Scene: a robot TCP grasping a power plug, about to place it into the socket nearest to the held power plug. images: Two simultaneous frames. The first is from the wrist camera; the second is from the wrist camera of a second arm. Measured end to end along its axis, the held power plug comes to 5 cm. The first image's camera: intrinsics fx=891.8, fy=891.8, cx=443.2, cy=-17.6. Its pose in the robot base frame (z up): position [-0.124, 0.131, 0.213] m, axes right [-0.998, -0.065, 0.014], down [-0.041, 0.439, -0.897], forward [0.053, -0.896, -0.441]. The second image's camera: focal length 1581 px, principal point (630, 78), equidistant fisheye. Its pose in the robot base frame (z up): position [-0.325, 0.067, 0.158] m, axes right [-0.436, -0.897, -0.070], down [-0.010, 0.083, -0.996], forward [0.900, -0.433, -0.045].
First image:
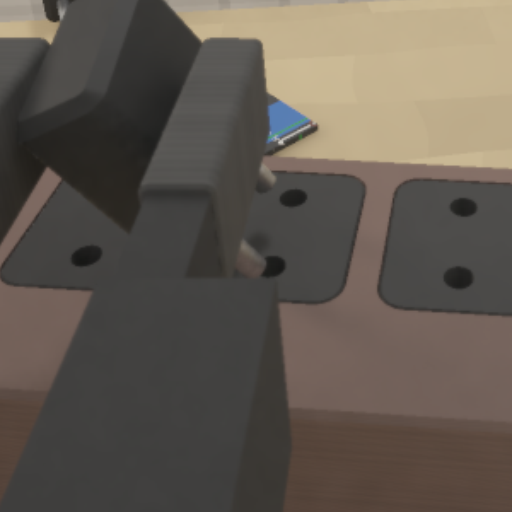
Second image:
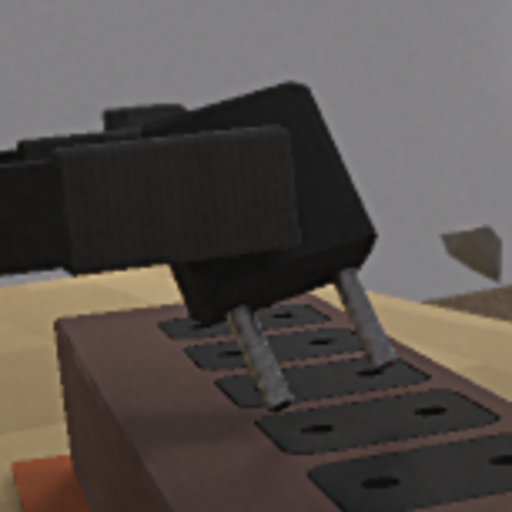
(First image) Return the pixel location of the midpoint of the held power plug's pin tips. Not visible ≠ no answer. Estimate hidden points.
(262, 225)
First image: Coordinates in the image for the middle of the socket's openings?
(282, 230)
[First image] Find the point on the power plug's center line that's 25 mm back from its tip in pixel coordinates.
(178, 143)
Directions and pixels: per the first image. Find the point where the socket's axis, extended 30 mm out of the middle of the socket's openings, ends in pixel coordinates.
(271, 98)
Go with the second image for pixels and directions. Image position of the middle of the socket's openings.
(374, 420)
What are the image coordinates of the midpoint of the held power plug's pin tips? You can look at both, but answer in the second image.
(335, 387)
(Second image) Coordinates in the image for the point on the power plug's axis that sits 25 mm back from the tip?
(272, 250)
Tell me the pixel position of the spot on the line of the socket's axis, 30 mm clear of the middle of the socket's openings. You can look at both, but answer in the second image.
(356, 235)
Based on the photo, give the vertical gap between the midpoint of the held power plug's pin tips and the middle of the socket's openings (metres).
0.0058
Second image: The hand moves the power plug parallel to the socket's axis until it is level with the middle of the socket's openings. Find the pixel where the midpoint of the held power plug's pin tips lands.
(338, 422)
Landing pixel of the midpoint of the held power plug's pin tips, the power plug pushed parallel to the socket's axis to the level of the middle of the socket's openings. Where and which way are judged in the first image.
(264, 250)
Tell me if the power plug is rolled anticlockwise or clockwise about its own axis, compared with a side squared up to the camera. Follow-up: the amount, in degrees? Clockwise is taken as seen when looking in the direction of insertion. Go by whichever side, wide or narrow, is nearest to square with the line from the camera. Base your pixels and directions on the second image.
19 deg anticlockwise
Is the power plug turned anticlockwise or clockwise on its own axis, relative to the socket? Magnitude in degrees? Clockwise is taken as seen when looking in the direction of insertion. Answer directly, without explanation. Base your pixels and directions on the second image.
5 deg anticlockwise
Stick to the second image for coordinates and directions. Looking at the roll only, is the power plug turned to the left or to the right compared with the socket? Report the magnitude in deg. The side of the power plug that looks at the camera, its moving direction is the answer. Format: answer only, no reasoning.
5 deg right
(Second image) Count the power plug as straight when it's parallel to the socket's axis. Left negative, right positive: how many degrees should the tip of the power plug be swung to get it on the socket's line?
-19°
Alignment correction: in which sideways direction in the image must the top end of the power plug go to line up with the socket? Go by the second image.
Right
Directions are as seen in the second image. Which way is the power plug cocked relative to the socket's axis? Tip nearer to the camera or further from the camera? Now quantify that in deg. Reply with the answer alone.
24 deg nearer
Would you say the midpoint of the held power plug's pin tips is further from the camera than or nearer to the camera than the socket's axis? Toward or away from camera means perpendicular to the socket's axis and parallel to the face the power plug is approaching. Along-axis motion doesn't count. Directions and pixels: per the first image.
nearer
